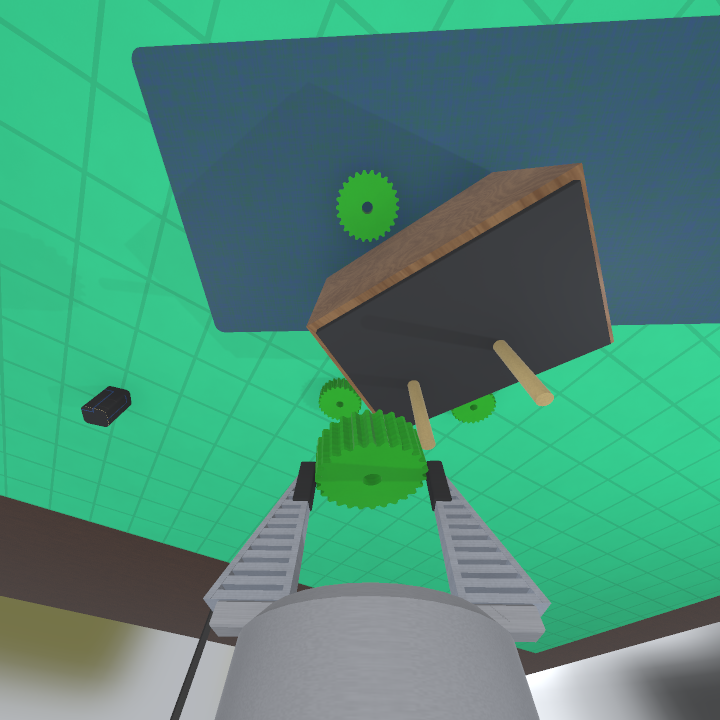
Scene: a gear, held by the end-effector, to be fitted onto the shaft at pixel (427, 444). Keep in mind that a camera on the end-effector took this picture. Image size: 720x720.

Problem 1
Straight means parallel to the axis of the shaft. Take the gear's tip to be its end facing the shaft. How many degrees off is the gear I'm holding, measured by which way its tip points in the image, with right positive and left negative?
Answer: -5°

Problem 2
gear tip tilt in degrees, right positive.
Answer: -5

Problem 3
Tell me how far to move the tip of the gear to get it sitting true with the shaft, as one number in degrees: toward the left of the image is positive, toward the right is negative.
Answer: -5°

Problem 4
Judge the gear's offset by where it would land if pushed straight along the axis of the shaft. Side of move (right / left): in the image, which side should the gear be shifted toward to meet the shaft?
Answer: Right

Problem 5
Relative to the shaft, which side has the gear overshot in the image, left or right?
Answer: Left

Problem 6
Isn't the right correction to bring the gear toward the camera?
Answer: No

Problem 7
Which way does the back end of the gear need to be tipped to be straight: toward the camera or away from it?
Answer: The back end needs to be tipped toward the camera.

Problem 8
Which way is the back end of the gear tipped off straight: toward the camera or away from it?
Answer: The back end is tipped away from the camera.

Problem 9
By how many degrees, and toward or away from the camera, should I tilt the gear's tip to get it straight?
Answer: 5 degrees, away from the camera.
